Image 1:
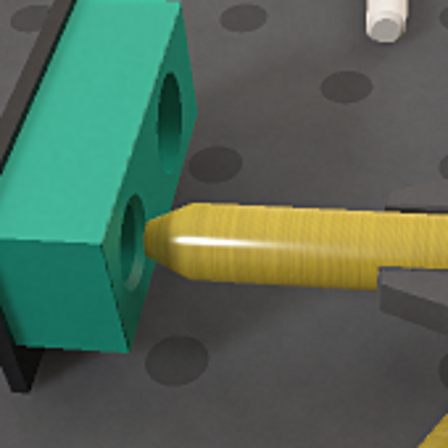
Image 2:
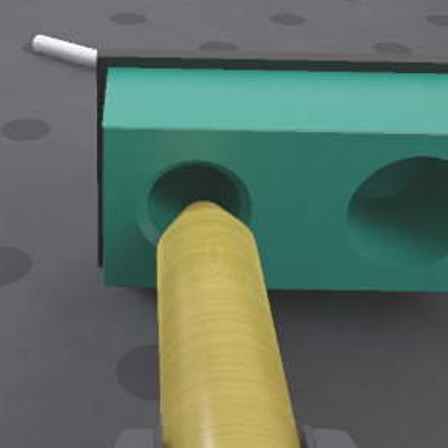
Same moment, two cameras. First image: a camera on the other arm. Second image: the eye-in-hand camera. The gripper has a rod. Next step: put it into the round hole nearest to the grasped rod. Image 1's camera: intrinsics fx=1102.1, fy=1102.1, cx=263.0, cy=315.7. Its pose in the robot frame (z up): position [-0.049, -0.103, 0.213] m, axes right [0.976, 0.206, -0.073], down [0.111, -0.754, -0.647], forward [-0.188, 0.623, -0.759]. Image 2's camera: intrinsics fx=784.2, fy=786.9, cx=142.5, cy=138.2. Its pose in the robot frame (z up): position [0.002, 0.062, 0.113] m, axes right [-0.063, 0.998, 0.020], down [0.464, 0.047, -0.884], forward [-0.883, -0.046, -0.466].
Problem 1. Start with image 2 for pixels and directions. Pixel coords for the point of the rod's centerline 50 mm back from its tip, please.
[227, 424]

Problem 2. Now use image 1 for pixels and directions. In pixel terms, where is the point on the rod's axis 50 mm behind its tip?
[360, 250]

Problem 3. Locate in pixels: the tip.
[148, 239]

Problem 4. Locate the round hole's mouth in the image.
[133, 242]

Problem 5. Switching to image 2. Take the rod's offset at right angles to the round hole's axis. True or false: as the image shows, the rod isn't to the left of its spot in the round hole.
True

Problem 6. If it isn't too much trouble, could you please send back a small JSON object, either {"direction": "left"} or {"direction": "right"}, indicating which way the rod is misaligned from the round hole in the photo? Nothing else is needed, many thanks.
{"direction": "right"}

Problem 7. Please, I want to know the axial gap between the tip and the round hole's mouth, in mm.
3.3 mm

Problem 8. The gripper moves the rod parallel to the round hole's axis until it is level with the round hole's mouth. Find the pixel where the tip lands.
[201, 211]

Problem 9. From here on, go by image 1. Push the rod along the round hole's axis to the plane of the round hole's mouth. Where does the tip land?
[135, 238]

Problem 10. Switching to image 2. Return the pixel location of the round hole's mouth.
[194, 211]

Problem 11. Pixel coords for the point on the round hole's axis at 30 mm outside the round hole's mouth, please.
[204, 311]

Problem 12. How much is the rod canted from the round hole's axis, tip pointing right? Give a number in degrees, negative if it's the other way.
0.0

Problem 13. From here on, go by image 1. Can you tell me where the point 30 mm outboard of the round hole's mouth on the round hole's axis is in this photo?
[259, 249]

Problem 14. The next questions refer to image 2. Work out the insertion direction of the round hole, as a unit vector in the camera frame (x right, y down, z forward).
[0.00, -0.47, 0.88]

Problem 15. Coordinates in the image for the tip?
[202, 220]
